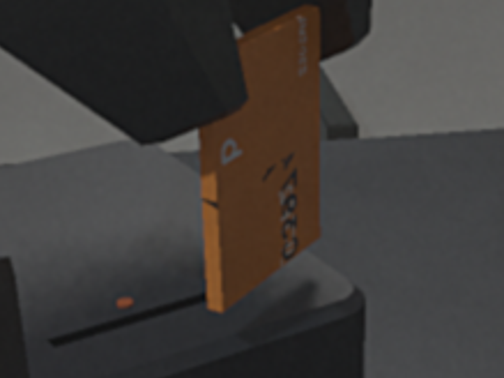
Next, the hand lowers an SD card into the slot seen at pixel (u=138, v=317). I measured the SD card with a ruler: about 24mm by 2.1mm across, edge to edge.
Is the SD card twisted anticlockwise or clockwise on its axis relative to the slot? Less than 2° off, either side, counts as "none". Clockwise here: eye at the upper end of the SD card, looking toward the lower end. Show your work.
Across its lower end, its midline runs from (260, 270) to (274, 274)
Matched to the slot, that would run from (263, 269) to (271, 275)
So it's rolled about 27° anticlockwise
Final answer: anticlockwise
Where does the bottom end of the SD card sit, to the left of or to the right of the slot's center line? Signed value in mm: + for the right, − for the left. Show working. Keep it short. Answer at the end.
Lower end at (267, 272), slot at (138, 317)
Gap along the axis ≈ 5.1 mm
Pushed straight in, it lands at (268, 306)
Its miss has a component of 129.8 px to the right
Scale that way ≈ 7.71 px/mm
Offset = 129.8 / 7.71 = 16.8 mm
Final answer: 16.8
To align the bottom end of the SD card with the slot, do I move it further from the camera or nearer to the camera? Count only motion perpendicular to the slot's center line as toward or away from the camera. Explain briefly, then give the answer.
Lower end at (267, 272), slot at (138, 317)
Gap along the axis ≈ 5.1 mm
Pushed straight in, it lands at (268, 306)
Its miss has a component of 4.2 px further from the camera
Scale that way ≈ 3.76 px/mm
Offset = 4.2 / 3.76 = 1.1 mm
Final answer: nearer
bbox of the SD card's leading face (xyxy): [208, 235, 320, 313]
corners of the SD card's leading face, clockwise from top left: (208, 309), (307, 235), (320, 238), (222, 313)
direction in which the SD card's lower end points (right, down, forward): [-0.03, 0.85, 0.53]
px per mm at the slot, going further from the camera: 3.8
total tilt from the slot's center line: 0°
